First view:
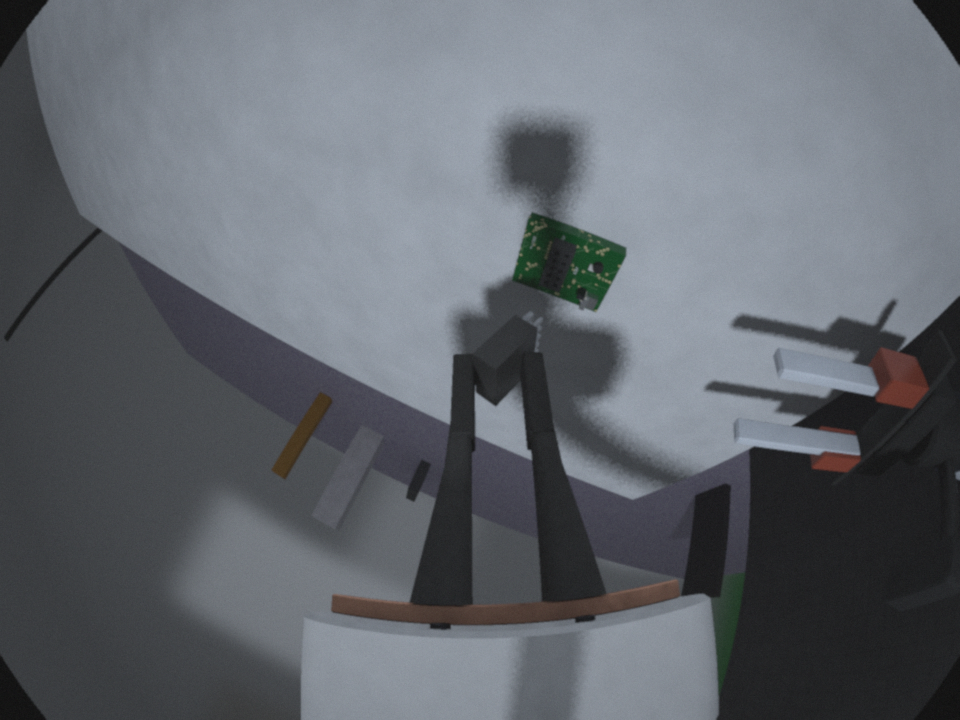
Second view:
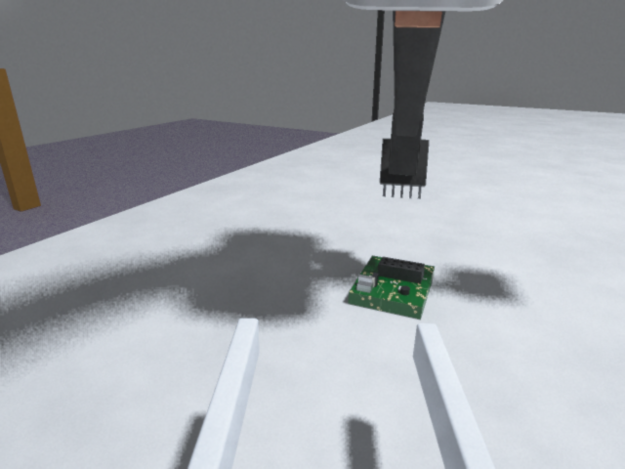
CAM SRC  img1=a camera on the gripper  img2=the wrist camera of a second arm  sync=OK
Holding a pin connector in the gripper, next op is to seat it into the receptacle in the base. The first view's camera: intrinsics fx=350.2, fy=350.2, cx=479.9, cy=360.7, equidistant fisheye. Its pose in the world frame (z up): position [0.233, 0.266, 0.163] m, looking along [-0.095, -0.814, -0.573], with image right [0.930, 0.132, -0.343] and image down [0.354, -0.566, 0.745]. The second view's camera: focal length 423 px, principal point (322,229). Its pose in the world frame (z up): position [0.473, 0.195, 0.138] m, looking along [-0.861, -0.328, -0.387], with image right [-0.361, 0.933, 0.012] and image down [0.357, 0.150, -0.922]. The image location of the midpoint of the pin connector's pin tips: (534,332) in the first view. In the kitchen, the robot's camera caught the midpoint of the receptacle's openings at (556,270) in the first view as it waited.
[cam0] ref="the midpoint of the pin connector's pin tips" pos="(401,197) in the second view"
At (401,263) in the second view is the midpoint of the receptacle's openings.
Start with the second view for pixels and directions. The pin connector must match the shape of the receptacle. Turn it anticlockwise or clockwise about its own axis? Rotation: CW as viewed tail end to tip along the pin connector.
clockwise

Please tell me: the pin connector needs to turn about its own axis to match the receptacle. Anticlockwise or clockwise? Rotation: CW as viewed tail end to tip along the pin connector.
clockwise

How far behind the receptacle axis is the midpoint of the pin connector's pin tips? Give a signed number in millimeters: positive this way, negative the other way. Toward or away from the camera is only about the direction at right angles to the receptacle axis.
0.6

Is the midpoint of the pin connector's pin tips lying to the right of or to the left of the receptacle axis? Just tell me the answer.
left

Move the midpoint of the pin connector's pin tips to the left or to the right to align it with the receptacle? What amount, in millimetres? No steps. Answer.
right, 3.7 mm

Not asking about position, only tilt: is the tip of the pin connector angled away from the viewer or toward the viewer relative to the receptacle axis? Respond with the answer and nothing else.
toward

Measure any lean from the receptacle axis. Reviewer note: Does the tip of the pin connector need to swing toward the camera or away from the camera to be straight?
The tip needs to swing 21° away from the camera.

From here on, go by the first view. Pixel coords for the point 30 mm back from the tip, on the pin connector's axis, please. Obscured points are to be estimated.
(490,376)

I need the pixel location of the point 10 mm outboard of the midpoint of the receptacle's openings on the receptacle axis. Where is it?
(552,281)

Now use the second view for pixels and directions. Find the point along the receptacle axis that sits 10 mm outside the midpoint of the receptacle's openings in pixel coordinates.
(403,249)

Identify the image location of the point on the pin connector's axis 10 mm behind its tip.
(402,180)

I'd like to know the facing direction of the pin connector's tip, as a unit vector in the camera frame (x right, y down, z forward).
[-0.07, 1.00, 0.04]

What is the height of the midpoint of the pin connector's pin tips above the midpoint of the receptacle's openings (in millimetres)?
42.7 mm

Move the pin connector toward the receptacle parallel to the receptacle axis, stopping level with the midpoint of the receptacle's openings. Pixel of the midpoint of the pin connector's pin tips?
(395,262)

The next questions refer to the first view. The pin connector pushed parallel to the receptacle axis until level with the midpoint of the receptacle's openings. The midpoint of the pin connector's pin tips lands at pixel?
(554,275)

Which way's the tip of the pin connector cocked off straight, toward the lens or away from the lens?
Toward

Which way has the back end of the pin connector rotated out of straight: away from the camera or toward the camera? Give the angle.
Away from the camera, 4°

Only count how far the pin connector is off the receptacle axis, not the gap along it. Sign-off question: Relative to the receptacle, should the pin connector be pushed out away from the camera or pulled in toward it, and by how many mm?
In toward the camera, 3.7 mm

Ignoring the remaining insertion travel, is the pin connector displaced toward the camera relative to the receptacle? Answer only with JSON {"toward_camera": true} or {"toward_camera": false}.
{"toward_camera": false}
